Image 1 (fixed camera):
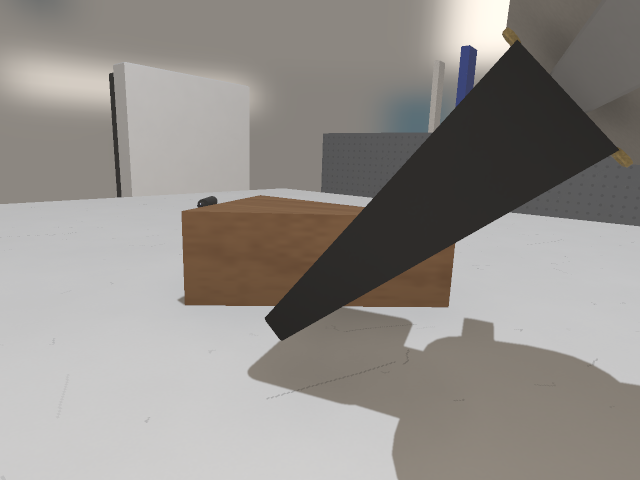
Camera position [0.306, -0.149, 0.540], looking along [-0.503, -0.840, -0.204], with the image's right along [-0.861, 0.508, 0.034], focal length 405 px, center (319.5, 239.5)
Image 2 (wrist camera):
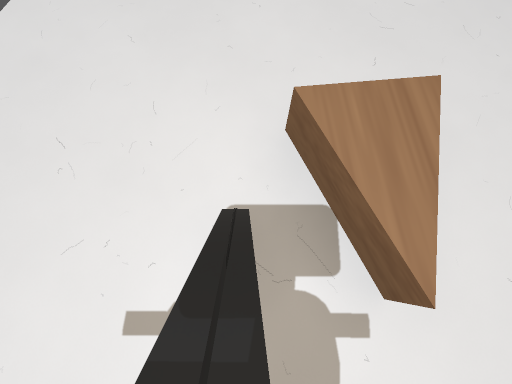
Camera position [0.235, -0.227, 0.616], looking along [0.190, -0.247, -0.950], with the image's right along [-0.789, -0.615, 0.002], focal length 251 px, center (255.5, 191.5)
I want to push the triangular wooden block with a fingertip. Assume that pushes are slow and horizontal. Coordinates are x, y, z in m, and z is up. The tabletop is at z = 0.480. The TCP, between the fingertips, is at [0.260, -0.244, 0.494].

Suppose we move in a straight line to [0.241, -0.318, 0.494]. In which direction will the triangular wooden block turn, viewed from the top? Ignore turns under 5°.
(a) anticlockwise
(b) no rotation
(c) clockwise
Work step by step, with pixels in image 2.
The push goes from [235, 214] to [348, 131].
In image 2, it goes mostly right.
The center of mass is at [368, 160]. Projected to the push's height, it's at [364, 164].
The push's line passes above the center of mass.
Pushing right, above the center of mass, turns it clockwise.
Answer: c
